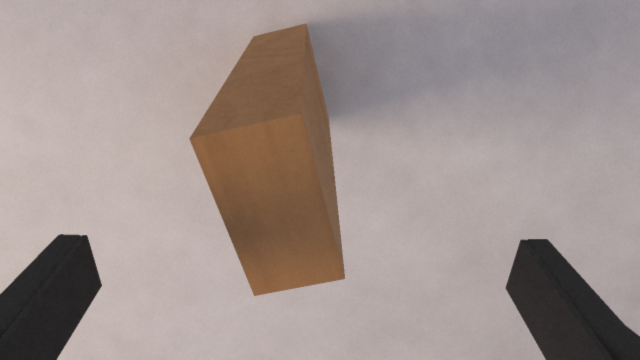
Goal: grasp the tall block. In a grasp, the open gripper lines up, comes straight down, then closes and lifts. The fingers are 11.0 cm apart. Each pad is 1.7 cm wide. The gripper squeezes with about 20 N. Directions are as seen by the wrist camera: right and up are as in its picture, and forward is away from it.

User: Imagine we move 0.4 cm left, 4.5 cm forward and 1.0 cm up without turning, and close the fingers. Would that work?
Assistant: Yes.

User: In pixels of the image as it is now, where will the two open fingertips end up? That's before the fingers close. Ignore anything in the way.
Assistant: (149, 210) and (446, 214)
